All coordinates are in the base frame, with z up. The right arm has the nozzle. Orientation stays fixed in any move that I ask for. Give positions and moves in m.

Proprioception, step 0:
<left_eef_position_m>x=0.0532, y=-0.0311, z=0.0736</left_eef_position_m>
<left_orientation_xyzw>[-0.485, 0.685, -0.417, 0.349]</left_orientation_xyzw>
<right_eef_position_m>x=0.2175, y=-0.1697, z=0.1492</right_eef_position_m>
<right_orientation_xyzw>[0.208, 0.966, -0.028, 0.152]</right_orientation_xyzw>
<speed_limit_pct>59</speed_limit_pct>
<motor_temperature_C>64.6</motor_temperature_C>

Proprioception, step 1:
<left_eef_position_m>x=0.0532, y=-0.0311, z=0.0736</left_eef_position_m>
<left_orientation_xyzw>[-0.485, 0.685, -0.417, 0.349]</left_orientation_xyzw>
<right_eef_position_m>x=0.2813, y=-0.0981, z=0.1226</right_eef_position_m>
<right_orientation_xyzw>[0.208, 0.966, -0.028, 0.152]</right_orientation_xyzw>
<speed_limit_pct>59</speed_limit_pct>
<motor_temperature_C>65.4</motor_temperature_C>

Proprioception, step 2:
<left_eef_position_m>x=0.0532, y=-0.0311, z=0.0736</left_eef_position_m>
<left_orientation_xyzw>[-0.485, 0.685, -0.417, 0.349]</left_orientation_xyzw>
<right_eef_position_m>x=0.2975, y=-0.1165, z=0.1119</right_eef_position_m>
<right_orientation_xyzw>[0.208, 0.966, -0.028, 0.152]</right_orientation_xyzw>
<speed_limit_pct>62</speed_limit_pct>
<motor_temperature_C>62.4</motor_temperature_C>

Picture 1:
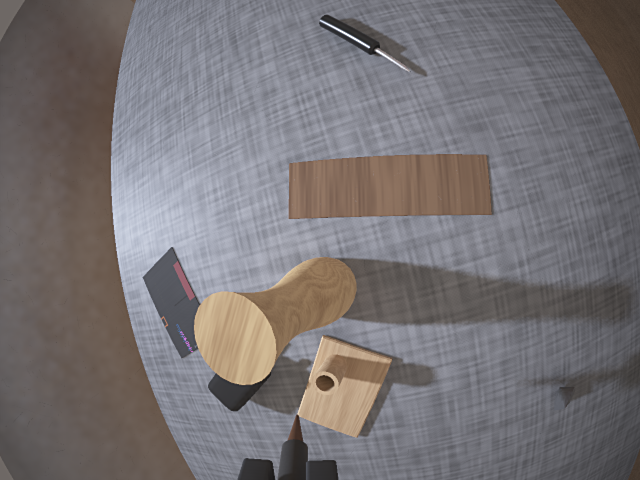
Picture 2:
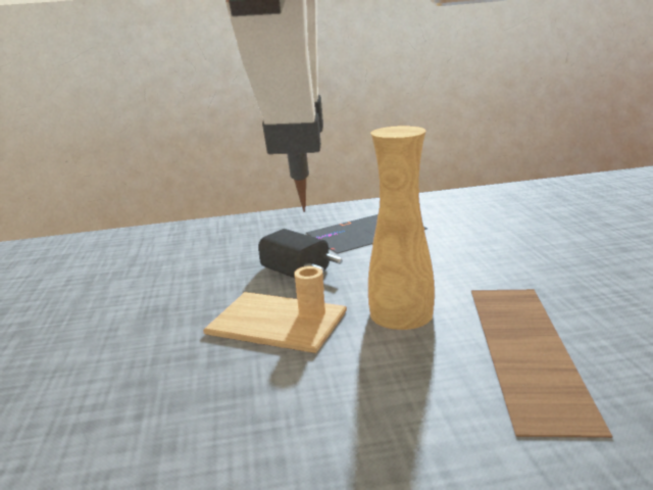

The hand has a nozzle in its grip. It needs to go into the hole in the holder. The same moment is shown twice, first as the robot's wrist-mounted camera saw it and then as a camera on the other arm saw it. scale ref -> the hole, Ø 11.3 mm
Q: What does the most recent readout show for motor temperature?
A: 62.4 C
